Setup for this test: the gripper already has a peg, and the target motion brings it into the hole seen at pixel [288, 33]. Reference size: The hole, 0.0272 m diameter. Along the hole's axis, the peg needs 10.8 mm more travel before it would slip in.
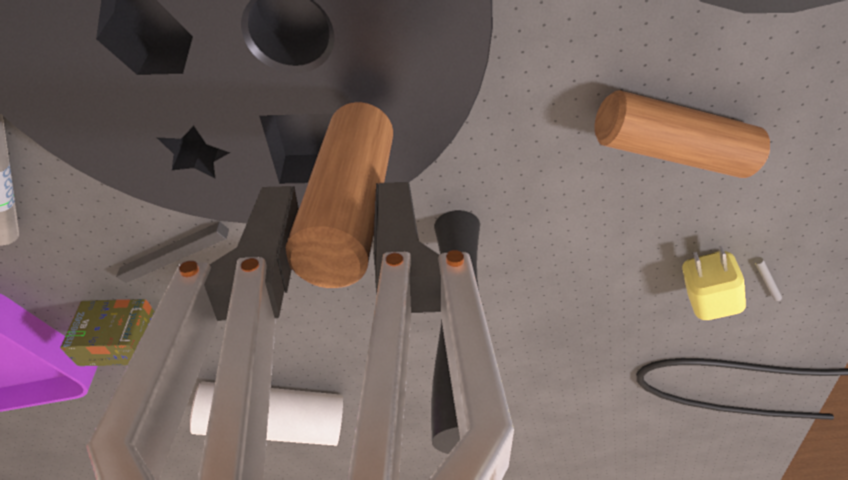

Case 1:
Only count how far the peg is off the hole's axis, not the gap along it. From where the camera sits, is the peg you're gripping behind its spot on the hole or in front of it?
Behind
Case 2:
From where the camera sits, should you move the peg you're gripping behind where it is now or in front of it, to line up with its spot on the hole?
In front
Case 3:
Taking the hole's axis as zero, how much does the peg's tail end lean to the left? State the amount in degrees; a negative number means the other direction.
+6
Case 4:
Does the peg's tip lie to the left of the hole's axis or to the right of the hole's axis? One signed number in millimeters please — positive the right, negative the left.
+30.4
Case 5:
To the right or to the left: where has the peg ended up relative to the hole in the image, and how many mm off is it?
To the right, 30.4 mm
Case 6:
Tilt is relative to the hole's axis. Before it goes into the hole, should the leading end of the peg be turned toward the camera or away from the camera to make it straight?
toward
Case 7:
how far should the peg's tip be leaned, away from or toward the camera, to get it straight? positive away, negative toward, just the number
-7°
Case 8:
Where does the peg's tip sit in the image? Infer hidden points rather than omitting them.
(362, 128)
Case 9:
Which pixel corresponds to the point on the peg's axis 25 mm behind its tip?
(351, 167)
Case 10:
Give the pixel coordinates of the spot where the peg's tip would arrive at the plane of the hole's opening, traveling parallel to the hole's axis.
(363, 110)
